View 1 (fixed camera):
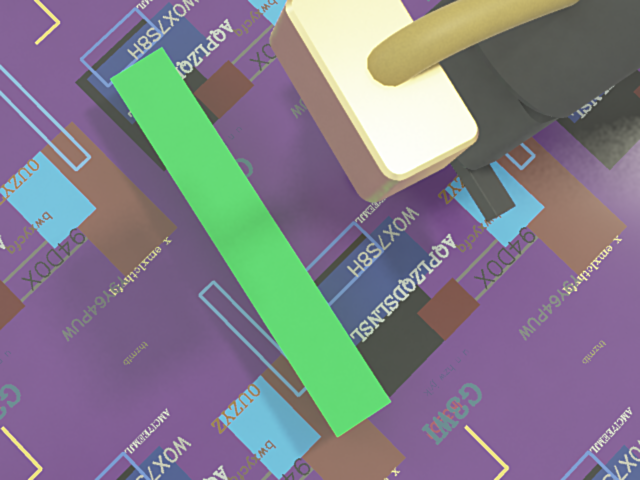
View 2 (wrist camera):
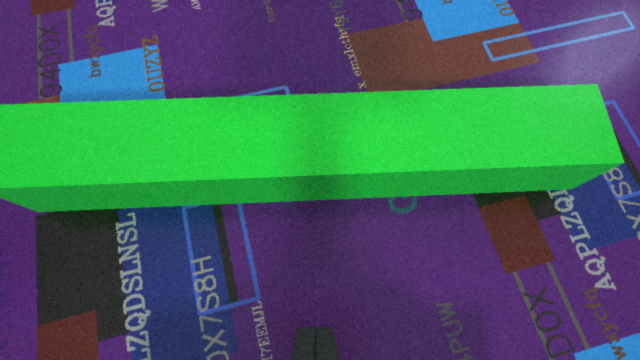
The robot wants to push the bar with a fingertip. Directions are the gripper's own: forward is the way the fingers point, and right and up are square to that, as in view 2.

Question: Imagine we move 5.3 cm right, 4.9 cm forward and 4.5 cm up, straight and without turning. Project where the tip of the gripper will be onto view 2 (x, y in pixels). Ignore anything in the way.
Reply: [462, 129]

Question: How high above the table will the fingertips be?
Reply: 1.1 cm

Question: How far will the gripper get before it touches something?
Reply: About 5.7 cm

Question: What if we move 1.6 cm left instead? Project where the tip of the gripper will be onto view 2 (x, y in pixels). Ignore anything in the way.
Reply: [262, 331]

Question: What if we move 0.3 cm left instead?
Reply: [304, 330]
